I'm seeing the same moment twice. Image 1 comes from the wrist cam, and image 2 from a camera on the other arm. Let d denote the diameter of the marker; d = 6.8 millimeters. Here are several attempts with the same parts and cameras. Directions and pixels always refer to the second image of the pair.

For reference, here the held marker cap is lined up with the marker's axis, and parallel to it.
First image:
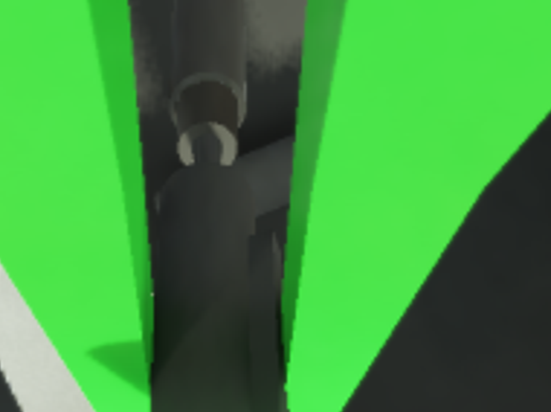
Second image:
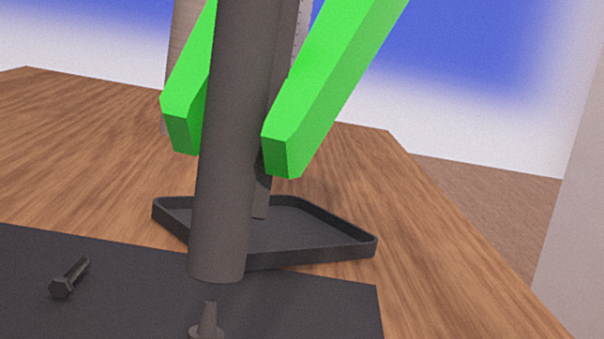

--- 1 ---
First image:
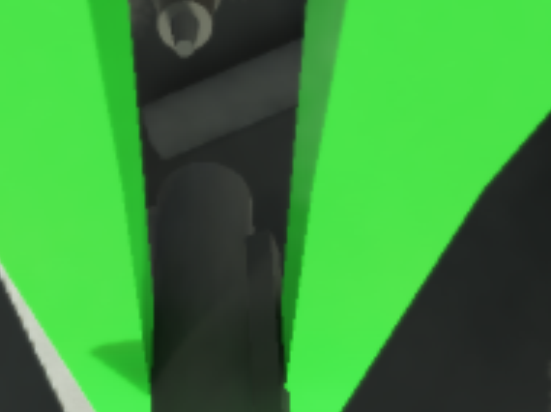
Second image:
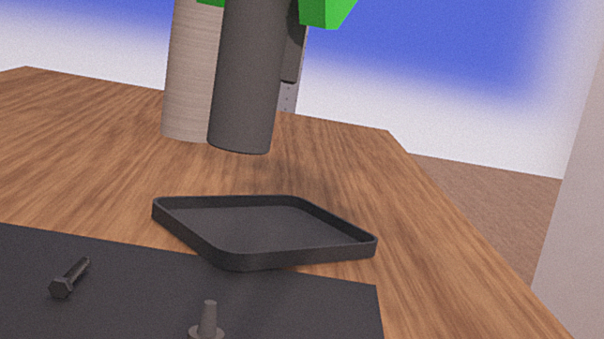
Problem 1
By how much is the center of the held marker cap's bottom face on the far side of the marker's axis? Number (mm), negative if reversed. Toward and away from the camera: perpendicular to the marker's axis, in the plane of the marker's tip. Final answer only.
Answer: -3.9
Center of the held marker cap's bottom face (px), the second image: (238, 147)
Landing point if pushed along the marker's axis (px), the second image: (215, 312)
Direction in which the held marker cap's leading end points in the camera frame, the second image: [-0.20, 0.93, 0.32]

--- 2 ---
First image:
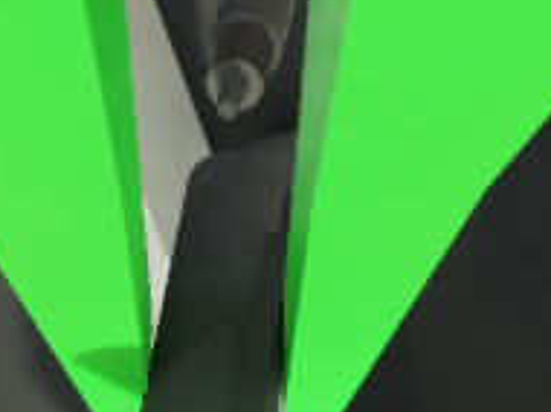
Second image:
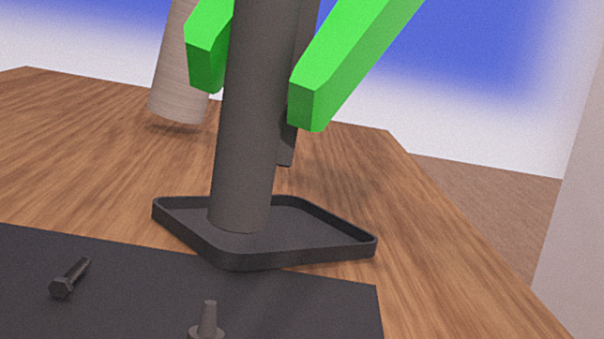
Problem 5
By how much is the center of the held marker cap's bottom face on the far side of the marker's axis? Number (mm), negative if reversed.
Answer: -1.6
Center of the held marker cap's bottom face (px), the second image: (236, 222)
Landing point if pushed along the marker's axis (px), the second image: (224, 307)
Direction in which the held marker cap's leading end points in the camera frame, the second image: [-0.20, 0.90, 0.39]

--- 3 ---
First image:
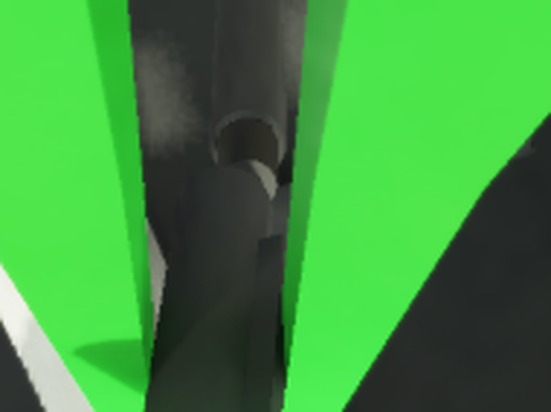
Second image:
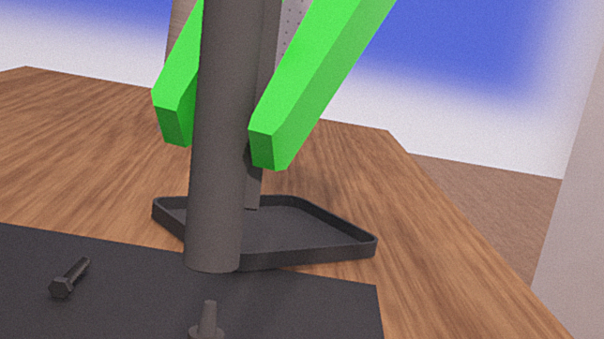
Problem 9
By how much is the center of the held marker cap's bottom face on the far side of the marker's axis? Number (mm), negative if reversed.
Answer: 4.2
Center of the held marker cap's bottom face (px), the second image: (210, 264)
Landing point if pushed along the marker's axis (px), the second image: (207, 291)
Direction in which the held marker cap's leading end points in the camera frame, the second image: [-0.15, 0.94, 0.29]
